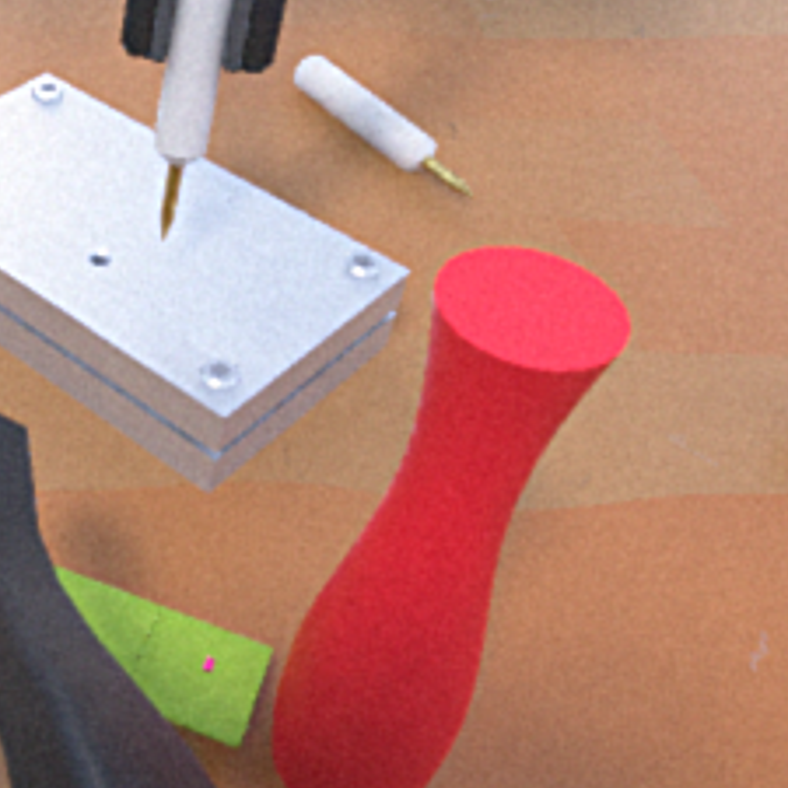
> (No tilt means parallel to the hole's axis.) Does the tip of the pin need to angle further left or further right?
Further right
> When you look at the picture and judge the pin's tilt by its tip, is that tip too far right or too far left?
The tip is too far left.
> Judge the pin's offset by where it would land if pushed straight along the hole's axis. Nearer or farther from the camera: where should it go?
farther
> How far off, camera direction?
6 mm too close to the camera.
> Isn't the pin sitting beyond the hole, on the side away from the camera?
No
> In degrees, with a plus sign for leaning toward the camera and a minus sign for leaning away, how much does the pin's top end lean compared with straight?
-14.8°
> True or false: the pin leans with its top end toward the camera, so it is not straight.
False
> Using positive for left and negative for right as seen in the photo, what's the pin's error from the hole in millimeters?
-9 mm
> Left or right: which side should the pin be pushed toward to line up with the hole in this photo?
left
